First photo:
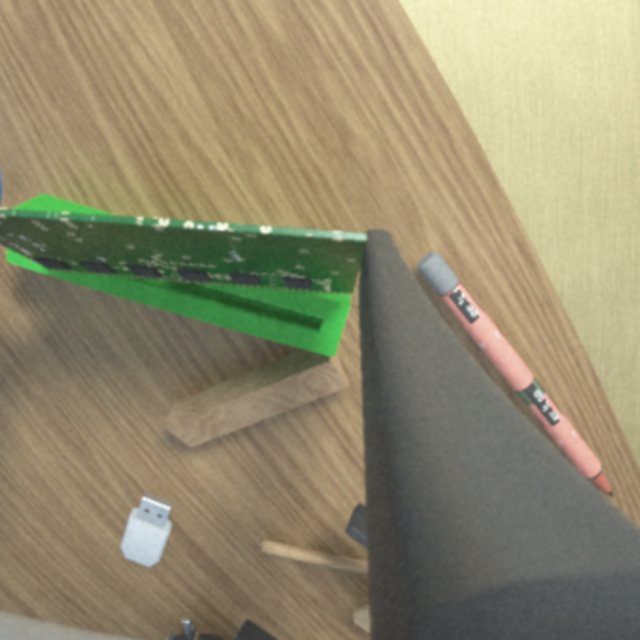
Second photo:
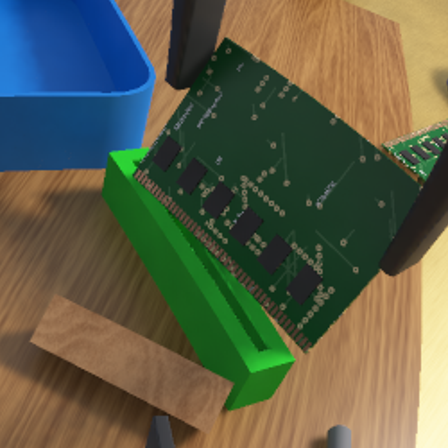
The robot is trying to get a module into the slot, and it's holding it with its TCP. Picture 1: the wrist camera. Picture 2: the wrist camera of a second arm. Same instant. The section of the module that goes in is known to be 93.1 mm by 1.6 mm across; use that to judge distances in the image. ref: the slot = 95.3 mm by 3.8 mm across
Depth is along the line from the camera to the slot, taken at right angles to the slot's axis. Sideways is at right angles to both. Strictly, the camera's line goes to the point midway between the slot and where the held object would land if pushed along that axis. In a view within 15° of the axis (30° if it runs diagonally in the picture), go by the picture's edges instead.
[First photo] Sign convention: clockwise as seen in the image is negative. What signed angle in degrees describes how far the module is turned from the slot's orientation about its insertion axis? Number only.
11.8

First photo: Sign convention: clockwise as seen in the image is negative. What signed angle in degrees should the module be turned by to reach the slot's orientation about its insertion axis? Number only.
-11.8

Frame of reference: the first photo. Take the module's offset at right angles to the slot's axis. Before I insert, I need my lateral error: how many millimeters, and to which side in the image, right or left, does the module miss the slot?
8.6 mm, right

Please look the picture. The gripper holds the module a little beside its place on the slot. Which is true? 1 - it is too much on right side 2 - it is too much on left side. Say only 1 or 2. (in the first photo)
1

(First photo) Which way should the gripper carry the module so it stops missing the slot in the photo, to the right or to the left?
It should carry it to the left.

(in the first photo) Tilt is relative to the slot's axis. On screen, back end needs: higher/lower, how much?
Lower, 29.5°

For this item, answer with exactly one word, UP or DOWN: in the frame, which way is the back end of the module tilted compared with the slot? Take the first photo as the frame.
UP

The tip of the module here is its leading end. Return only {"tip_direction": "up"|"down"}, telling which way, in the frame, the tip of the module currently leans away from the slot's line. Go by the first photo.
{"tip_direction": "down"}
